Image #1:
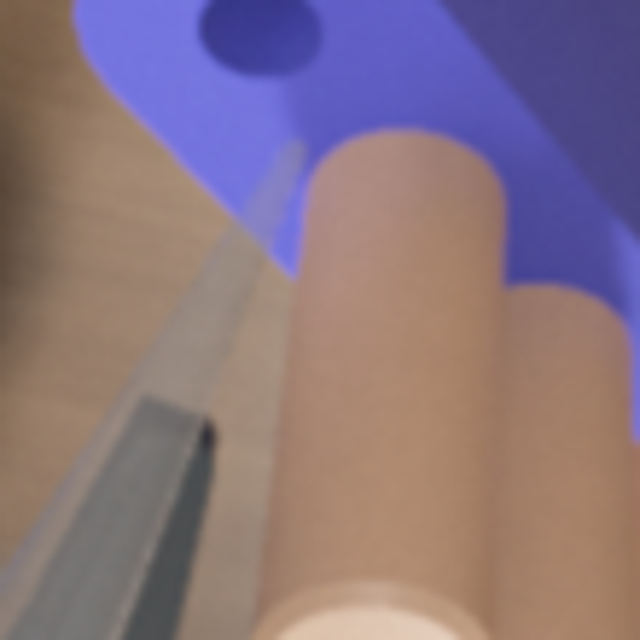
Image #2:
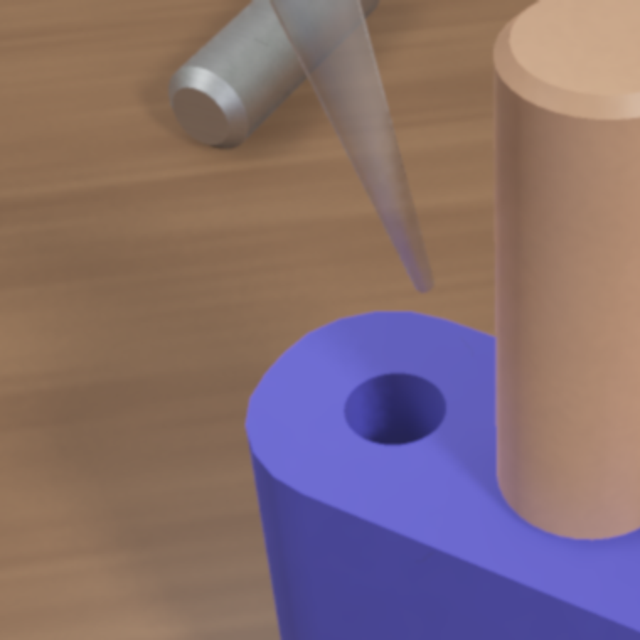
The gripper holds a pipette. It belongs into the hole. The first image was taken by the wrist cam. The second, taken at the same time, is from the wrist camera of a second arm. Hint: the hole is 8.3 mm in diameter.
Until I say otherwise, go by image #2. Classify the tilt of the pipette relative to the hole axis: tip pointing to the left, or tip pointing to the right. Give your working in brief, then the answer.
Tip at [425, 285]
20 mm back along its center line: [349, 88]
If it were straight, that would be at [414, 61]
The difference has a component of 66.0 px to the left
At about 14.8 px/mm, that's 66.0 / 14.8 = 4.5 mm
Its rear end leans asin(4.5 / 20) = 13° that way, so its tip points to the right
So: right
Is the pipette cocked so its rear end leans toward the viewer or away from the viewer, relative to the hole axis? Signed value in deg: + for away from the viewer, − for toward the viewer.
-6
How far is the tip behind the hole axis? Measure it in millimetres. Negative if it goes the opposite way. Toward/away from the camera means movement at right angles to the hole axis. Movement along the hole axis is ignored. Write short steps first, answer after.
Image #2: tip at [425, 285], hole at [395, 408]
Image #1: tip at [295, 148], hole at [260, 31]
Let g be the gap along the axis, d the offset away from image #2's camera, and s the offset to the right in image #2
s ≈ 2.9 mm
In image #2 it looks 9.3 mm out along the axis: 0.71 g + 0.7 d - 0.01 s = 9.3
In image #1 it looks 6.8 mm out along the axis: 0.64 g - 0.74 d + 0.2 s = 6.8
Solving: g = 11.6 mm, d = 1.6 mm
So: +1.6
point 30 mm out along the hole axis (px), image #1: [207, 371]
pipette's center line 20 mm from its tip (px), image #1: [176, 380]
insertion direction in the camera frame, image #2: [0.02, 0.69, 0.73]
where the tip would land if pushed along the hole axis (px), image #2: [430, 393]
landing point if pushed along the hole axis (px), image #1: [310, 30]
